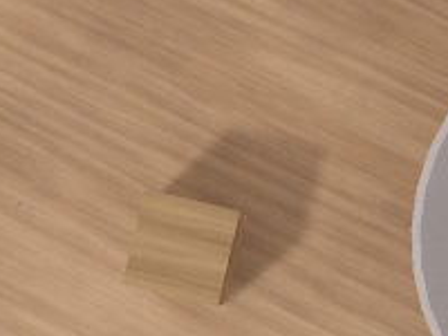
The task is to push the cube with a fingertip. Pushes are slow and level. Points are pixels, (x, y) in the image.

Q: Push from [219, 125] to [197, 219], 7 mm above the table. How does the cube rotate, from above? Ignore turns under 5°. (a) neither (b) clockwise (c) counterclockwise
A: a
